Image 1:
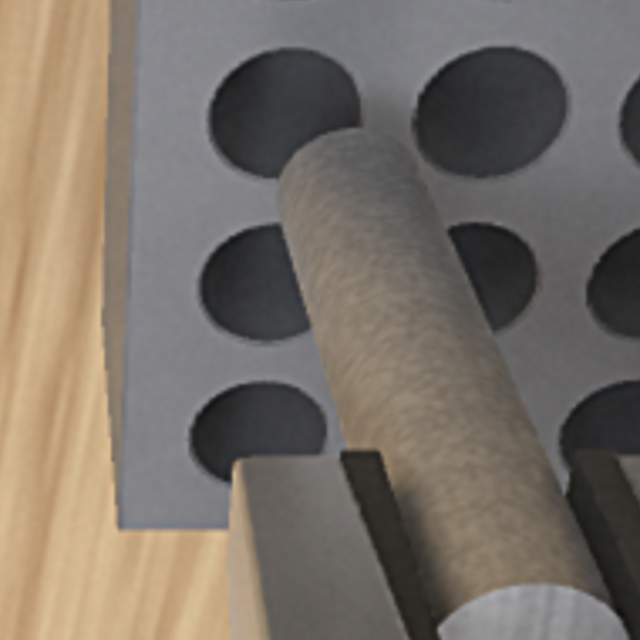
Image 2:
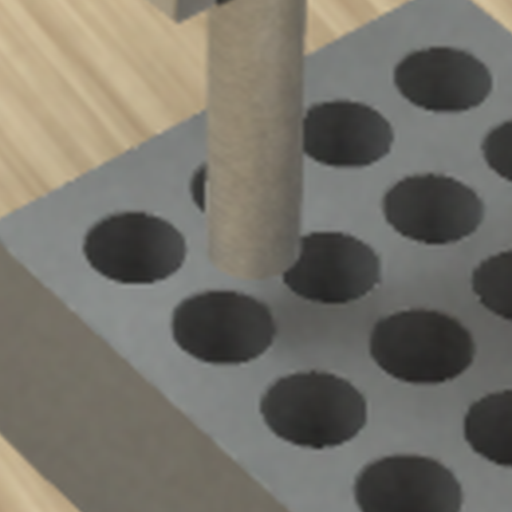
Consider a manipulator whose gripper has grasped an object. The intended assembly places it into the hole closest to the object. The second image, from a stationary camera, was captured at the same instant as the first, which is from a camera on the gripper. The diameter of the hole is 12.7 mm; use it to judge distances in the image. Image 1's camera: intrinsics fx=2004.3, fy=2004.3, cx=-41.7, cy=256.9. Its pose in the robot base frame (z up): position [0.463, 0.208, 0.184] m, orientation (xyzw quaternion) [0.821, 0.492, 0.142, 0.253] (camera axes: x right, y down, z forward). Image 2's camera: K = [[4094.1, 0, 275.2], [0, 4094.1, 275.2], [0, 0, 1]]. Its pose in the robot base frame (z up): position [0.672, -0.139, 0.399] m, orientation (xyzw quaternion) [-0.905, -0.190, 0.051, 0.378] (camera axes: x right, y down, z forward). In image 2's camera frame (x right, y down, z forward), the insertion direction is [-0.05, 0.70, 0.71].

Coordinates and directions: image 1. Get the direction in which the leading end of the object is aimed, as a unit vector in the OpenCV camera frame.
[0.00, -0.49, 0.87]
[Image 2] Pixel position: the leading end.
(253, 248)
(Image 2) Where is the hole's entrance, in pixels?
(223, 325)
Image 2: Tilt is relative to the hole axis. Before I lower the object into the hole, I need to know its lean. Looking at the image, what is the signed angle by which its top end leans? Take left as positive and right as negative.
2.3°
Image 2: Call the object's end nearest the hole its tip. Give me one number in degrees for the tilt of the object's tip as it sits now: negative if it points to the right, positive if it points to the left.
-2.3°
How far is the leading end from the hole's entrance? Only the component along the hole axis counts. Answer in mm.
12 mm
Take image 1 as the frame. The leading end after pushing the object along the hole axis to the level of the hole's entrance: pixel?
(328, 121)
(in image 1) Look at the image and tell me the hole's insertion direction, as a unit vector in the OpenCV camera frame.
[0.02, -0.55, 0.83]
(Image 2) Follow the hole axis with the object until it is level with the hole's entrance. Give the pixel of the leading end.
(248, 314)
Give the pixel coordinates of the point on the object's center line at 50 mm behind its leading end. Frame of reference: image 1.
(495, 590)
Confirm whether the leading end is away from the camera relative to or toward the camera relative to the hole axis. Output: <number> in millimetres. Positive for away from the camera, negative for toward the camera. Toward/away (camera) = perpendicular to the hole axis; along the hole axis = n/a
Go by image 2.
2
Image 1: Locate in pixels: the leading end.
(349, 194)
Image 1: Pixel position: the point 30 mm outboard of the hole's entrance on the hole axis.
(336, 323)
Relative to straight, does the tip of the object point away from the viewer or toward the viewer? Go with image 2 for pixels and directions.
toward
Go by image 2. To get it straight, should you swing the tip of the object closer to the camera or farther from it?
farther
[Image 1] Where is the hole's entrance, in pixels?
(286, 117)
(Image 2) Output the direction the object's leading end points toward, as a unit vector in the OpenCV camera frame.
[-0.01, 0.75, 0.66]
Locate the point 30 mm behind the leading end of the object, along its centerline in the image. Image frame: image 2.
(255, 54)
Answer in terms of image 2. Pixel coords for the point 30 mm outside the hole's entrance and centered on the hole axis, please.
(234, 149)
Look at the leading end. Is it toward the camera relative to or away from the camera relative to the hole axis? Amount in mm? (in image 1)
away, 1 mm
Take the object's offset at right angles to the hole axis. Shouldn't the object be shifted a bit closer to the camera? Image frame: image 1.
Yes
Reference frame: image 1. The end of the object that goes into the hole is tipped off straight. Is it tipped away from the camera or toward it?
away
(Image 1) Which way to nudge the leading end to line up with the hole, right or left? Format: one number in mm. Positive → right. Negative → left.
-3
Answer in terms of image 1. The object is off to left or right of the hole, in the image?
Right
